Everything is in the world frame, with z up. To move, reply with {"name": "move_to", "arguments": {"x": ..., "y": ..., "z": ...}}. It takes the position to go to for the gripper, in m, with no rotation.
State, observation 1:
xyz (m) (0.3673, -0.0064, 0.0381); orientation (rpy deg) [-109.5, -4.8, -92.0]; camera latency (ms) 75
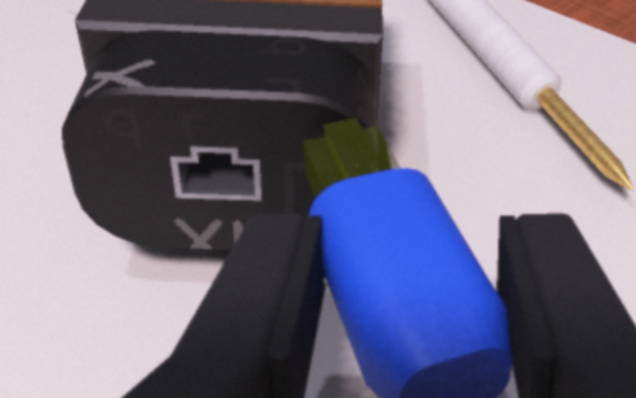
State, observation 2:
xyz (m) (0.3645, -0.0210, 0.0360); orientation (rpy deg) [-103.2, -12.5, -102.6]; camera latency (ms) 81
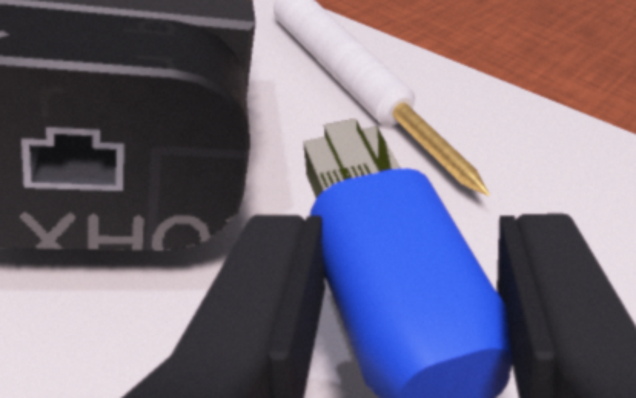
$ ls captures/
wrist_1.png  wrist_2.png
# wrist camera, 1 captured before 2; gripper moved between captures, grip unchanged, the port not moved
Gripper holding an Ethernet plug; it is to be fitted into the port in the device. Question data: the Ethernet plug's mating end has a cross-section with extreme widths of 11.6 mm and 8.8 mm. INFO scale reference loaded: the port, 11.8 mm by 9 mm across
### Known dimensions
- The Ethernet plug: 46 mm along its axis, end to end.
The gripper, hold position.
{"name": "move_to", "arguments": {"x": 0.3645, "y": -0.0210, "z": 0.0360}}
